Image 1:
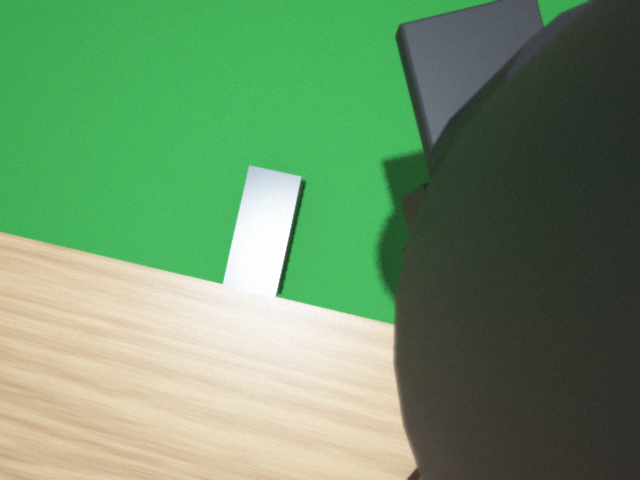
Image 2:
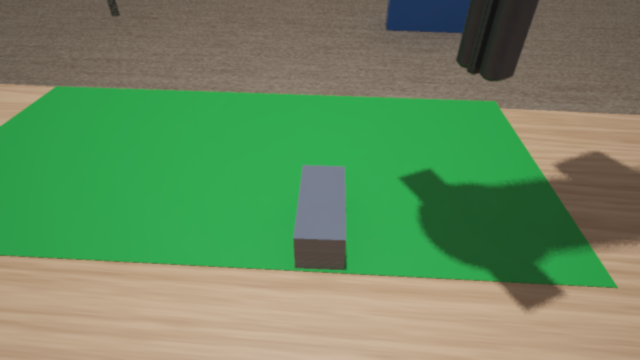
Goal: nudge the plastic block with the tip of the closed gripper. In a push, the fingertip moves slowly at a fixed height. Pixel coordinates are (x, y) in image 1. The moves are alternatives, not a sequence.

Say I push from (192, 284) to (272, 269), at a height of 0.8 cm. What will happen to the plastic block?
It slides, and turns counterclockwise by about 40° (seen from above).

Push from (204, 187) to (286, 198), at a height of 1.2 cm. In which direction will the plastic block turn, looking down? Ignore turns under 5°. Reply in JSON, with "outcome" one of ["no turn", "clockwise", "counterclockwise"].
{"outcome": "clockwise"}

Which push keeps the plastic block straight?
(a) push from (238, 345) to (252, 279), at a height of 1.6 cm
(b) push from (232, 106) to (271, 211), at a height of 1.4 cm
(a)

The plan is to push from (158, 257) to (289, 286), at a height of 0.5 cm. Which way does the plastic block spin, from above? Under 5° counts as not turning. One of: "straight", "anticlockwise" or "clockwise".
anticlockwise

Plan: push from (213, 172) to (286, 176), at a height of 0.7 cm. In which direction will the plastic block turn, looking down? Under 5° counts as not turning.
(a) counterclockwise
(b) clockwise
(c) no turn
b

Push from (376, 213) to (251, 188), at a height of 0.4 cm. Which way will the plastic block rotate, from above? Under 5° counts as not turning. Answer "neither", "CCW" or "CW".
CCW
